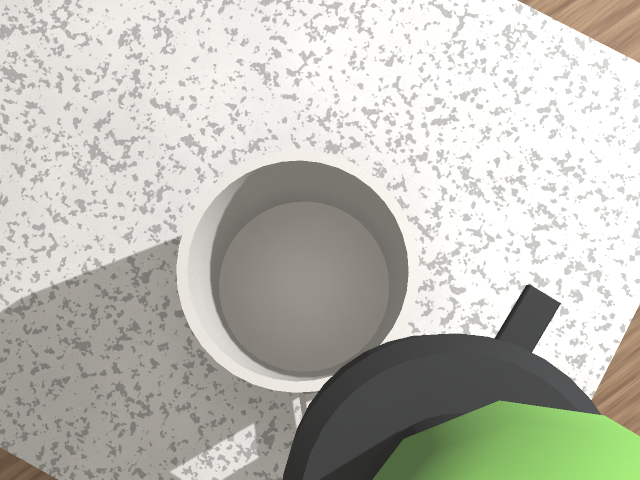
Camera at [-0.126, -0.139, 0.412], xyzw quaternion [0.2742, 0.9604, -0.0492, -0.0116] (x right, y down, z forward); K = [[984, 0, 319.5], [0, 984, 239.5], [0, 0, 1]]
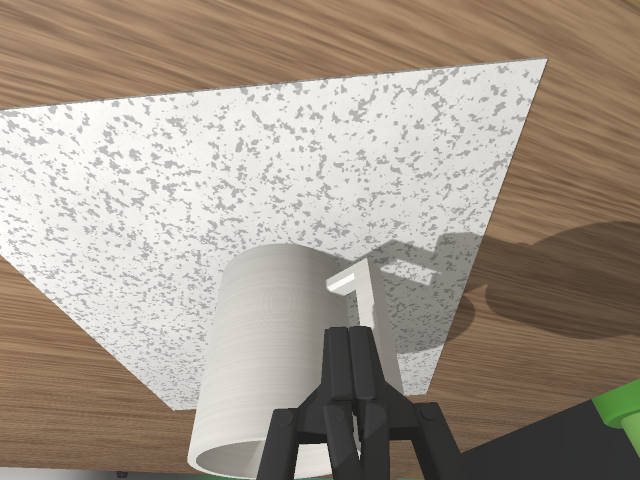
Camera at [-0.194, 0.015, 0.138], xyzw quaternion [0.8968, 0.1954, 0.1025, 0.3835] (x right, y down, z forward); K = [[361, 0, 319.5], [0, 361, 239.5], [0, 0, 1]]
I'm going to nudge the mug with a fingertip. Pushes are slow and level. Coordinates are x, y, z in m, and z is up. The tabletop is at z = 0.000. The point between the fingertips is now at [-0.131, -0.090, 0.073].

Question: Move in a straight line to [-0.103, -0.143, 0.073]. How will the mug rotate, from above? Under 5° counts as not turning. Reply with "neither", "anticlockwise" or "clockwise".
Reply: clockwise

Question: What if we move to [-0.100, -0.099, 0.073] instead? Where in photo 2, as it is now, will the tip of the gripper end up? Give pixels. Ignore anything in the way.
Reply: [402, 360]

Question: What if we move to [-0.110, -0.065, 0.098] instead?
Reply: [456, 390]
